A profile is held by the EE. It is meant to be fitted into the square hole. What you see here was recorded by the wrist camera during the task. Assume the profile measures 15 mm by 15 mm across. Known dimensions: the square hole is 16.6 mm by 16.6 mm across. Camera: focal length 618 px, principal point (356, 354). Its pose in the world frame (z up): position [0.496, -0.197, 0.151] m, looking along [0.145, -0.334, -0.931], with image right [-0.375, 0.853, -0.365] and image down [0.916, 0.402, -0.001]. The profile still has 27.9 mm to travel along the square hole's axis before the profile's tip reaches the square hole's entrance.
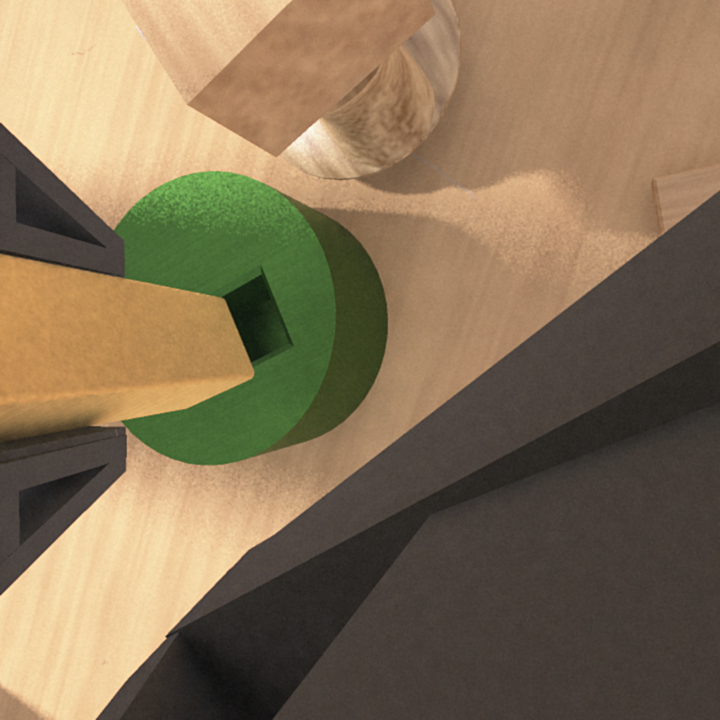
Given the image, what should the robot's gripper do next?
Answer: Tilt the profile's tail end 9° away from the viewer, pivoting on its tip. Shift the profile 5.9 mm toward the top of the picture and 10.0 mm away from the viewer. Then push it straight in.
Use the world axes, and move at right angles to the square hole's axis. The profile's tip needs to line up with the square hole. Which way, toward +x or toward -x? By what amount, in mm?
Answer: 2.0 mm -x
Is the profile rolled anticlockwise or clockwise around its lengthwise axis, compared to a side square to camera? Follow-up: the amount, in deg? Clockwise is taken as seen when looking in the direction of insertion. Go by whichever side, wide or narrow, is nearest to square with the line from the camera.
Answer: 23° anticlockwise
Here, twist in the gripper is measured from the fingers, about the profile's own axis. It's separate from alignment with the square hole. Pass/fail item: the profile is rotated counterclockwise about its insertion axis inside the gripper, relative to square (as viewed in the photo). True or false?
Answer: True
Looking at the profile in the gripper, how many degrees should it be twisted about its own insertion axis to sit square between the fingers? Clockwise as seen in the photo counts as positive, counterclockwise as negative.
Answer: 23°
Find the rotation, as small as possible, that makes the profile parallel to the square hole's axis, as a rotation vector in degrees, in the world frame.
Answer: [8, 3, 0]
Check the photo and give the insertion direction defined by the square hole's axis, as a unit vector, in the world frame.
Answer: [0.00, 0.00, -1.00]
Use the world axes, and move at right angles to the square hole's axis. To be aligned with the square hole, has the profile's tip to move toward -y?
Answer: Yes
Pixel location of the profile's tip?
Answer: (202, 353)
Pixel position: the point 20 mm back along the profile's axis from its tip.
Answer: (135, 353)
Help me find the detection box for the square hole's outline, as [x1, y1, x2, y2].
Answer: [199, 273, 285, 374]
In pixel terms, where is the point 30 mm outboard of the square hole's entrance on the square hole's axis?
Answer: (148, 316)
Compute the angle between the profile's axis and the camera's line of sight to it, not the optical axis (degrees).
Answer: 27
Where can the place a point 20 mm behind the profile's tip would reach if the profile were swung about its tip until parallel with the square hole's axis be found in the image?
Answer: (117, 353)
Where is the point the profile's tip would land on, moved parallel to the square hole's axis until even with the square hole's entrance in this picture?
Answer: (280, 353)
